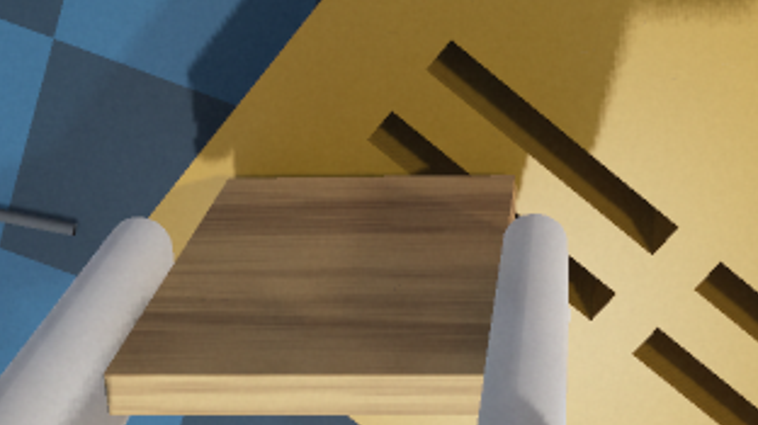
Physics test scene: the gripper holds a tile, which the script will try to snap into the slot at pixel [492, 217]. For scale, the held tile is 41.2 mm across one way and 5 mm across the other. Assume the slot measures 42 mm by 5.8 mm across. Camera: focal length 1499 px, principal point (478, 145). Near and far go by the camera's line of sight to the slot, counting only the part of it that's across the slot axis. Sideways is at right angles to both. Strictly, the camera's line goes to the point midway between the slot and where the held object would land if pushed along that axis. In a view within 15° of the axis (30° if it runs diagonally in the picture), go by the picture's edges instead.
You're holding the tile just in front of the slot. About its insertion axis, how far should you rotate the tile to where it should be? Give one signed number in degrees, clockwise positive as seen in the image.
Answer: +41.1°
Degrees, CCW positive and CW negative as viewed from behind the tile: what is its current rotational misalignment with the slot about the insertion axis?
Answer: 41.1°
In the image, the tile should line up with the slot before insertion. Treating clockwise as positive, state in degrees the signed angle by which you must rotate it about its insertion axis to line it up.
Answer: +41.1°
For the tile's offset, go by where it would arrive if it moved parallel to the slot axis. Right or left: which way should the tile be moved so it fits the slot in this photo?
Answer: right
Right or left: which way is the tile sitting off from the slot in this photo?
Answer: left
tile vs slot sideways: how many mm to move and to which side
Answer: 17.3 mm, right
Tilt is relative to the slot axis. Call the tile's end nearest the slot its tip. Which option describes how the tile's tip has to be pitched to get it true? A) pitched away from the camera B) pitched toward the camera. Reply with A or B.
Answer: A
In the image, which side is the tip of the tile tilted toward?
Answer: Left
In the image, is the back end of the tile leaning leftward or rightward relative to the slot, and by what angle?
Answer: Rightward, 3.1°
